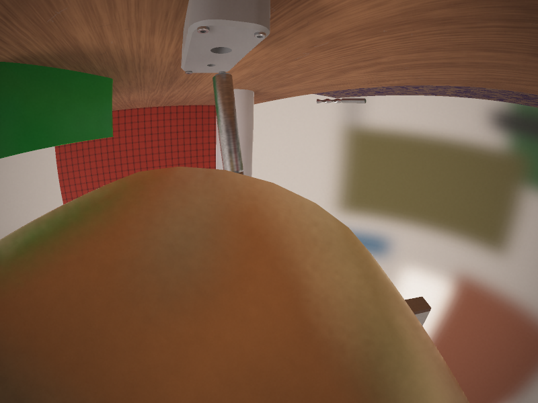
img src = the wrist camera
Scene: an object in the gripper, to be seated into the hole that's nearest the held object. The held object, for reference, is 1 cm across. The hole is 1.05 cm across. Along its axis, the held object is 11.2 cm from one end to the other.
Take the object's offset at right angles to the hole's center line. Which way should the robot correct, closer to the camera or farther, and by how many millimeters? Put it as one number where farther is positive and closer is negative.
-4.3 mm
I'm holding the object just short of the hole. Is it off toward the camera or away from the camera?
It's off away from the camera.
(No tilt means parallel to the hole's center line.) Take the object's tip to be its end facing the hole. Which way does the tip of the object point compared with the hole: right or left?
Left
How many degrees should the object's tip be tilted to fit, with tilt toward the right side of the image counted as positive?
7°
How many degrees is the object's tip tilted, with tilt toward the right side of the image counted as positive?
-7°
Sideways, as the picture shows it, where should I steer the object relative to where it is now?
Further left
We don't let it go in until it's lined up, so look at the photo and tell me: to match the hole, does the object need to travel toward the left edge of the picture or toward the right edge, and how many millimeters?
Toward the left edge, 0.9 mm
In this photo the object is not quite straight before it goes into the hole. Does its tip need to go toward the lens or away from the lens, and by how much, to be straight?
Toward the lens, 6°
